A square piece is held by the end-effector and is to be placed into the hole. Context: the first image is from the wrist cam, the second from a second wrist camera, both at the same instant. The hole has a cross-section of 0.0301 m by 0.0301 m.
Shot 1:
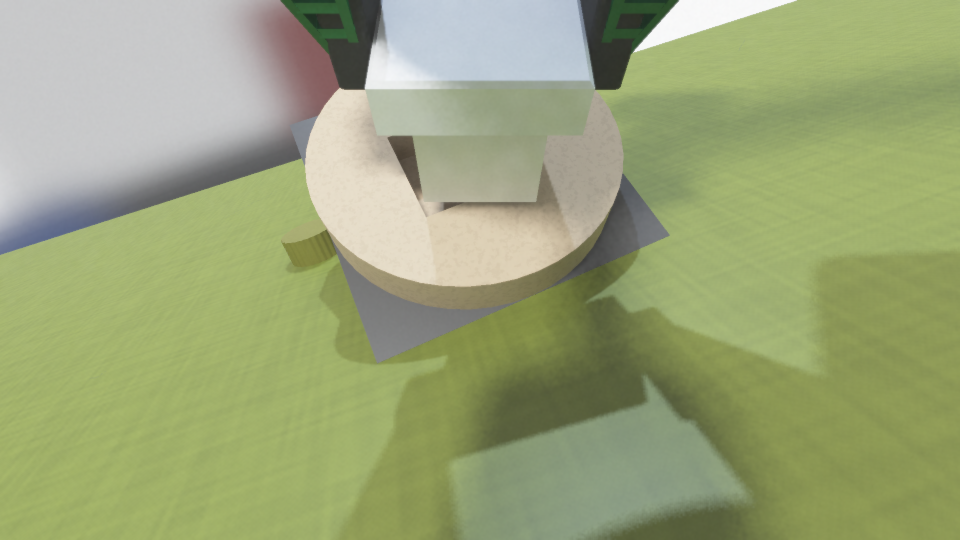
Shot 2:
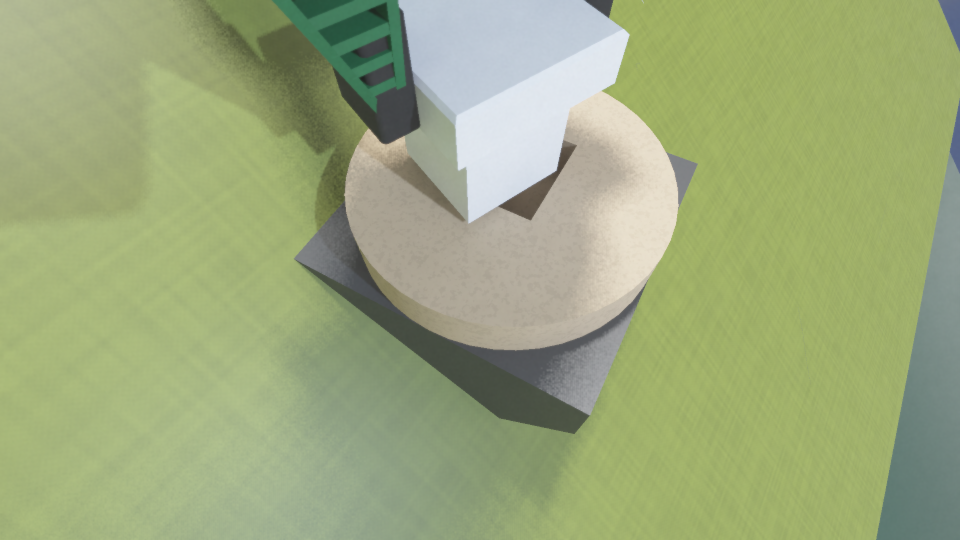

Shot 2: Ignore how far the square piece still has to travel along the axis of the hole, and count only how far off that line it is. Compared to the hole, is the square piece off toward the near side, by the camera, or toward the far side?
Toward the near side, 2.2 mm.
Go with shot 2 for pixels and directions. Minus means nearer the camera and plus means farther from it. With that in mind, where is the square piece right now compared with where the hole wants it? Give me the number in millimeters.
-2.2 mm
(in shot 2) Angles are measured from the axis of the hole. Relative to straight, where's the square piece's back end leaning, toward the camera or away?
It's leaning toward the camera.
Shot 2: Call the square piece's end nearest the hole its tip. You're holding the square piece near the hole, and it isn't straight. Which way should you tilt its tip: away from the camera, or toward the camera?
toward
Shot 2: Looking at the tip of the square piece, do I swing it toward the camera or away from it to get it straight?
Toward
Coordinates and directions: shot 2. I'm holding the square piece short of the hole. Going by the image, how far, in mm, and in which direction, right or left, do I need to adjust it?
6.8 mm, right
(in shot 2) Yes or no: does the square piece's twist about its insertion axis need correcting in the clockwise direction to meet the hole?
No
